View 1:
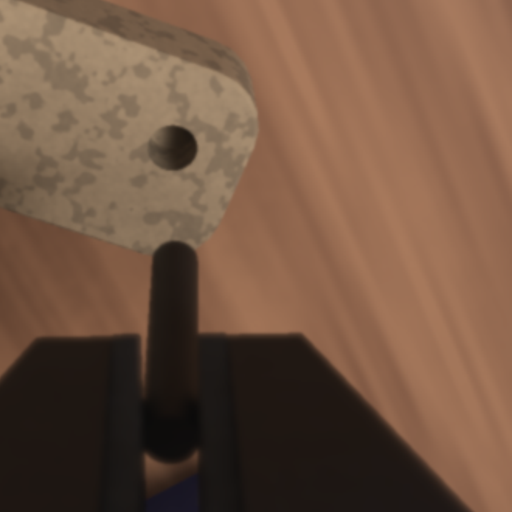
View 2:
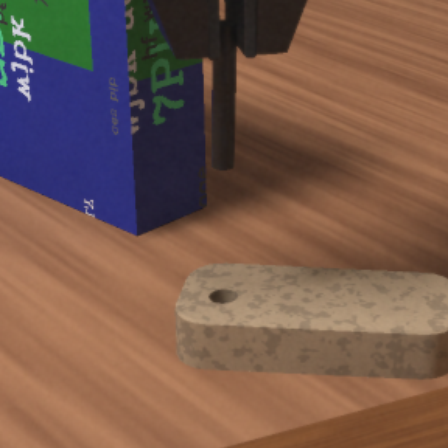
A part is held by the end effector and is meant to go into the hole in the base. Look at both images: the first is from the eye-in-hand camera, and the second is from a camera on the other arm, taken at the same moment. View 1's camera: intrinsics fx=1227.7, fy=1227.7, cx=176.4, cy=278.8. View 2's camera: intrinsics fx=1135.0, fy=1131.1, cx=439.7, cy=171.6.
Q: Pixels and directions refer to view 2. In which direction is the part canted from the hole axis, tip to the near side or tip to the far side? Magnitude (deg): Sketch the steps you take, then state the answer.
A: If it were straight, the part would be seen about 67° from end-on
It's seen about 65° from end-on
Its tail end leans 67 - 65 = 2° to the near side, so its tip points to the far side
So: 2° to the far side

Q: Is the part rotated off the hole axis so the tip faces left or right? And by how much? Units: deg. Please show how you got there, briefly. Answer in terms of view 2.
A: Tip at (222, 165)
20 mm back along its center line: (224, 57)
If it were straight, that would be at (220, 56)
The difference has a component of 3.6 px right
At about 6.06 px/mm, that's 3.6 / 6.06 = 0.6 mm
Its tail end leans asin(0.6 / 20) = 2° that way, so its tip points left
So: 2° left

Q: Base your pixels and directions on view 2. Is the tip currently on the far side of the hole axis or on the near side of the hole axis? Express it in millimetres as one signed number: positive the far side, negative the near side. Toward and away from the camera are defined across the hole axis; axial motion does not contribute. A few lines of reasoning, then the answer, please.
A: View 2: tip at (222, 165), hole at (223, 296)
View 1: tip at (175, 261), hole at (172, 148)
Let g be the gap along the axis, d the offset away from view 2's camera, and s the offset to the right in view 2
s ≈ 0.4 mm
In view 2 it looks 22.9 mm out along the axis: 0.87 g + 0.49 d = 22.9
In view 1 it looks 9.8 mm out along the axis: 0.42 g + 0.89 d - 0.18 s = 9.8
Solving: g = 27.3 mm, d = -1.8 mm
So: -1.8
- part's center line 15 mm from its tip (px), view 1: (172, 353)
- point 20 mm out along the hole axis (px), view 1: (174, 239)
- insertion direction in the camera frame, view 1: [-0.01, -0.51, 0.86]
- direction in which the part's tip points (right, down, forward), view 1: [0.01, -0.48, 0.88]
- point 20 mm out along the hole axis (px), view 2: (221, 198)
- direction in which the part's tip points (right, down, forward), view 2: [-0.09, 0.91, 0.41]
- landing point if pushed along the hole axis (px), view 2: (225, 301)
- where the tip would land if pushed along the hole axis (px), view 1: (172, 132)
